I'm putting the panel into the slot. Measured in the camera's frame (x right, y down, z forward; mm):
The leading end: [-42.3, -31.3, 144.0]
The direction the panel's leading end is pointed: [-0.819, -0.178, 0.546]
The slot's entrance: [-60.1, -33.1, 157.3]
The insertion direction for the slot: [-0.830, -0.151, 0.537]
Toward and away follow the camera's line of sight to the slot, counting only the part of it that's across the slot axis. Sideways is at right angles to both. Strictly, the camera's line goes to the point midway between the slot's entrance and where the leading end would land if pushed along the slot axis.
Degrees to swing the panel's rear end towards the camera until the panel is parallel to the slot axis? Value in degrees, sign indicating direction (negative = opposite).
-1
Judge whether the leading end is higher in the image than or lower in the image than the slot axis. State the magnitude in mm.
2 mm higher
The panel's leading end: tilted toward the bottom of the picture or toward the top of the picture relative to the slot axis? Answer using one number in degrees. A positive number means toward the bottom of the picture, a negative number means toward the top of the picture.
-1
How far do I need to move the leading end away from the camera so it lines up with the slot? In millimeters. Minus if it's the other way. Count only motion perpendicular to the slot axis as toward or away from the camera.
+1
